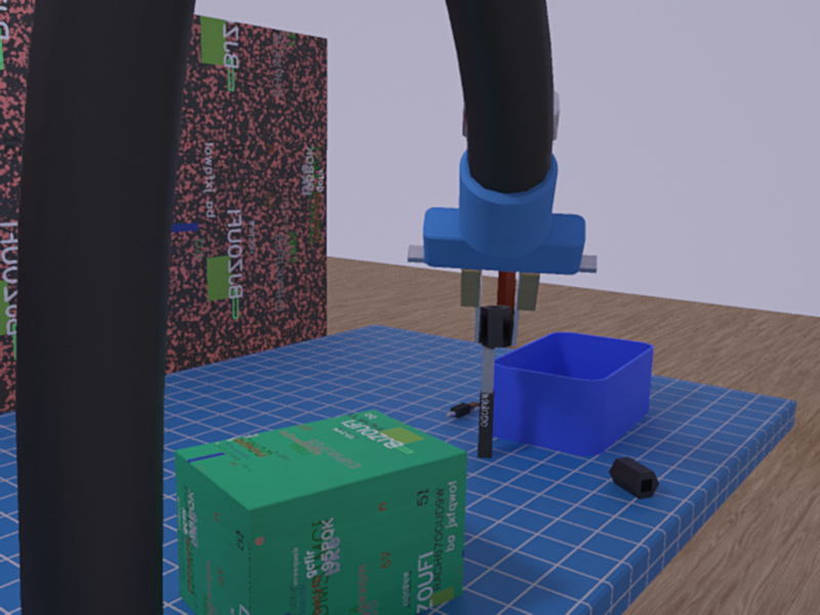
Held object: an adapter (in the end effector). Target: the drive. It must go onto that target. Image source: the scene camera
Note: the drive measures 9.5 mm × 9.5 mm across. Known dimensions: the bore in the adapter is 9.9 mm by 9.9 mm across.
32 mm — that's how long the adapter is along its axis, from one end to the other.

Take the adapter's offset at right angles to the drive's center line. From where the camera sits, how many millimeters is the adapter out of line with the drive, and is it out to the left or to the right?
5.3 mm, to the right
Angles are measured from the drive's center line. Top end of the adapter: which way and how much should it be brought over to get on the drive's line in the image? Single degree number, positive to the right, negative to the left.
2°
